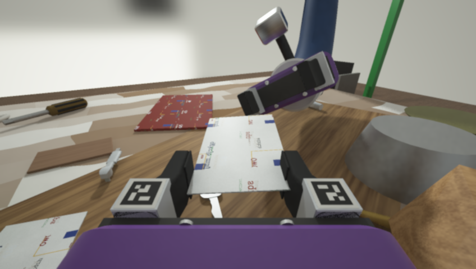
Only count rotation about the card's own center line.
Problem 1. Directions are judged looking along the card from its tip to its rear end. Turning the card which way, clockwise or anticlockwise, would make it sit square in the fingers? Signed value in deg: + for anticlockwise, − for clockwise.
5
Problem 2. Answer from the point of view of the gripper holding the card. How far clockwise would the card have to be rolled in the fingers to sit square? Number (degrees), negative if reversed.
5
